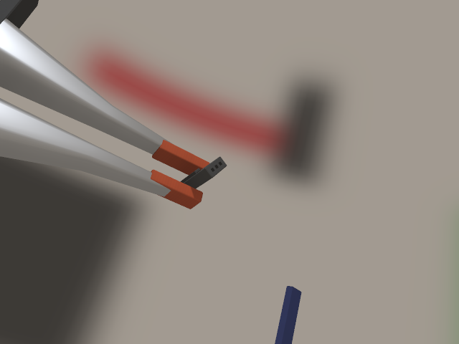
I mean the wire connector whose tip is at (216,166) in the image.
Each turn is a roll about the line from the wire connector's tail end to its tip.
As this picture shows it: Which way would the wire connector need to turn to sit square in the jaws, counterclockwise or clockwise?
Counterclockwise
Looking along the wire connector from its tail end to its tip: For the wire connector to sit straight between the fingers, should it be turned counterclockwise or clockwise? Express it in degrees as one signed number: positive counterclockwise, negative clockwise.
-31
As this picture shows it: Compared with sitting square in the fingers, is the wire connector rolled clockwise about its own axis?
Yes
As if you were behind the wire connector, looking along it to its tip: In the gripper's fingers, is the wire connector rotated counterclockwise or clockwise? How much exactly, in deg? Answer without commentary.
Counterclockwise, 31°
